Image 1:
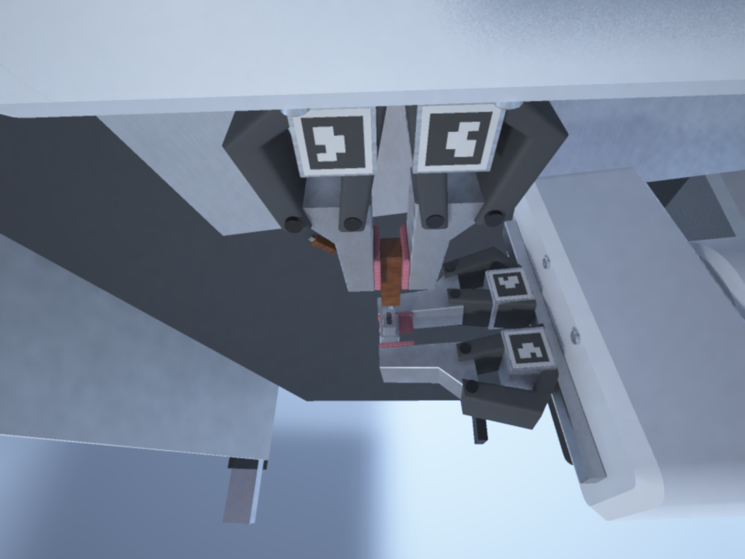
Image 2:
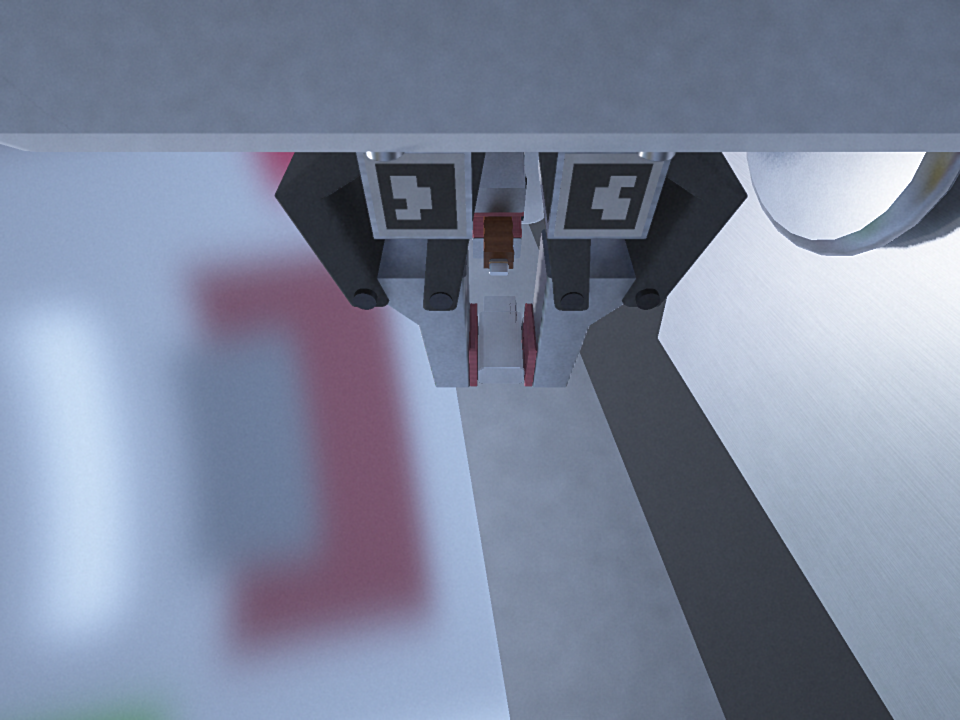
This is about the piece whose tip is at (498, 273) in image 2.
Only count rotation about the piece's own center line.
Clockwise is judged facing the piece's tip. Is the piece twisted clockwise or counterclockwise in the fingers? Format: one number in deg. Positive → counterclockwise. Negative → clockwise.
0
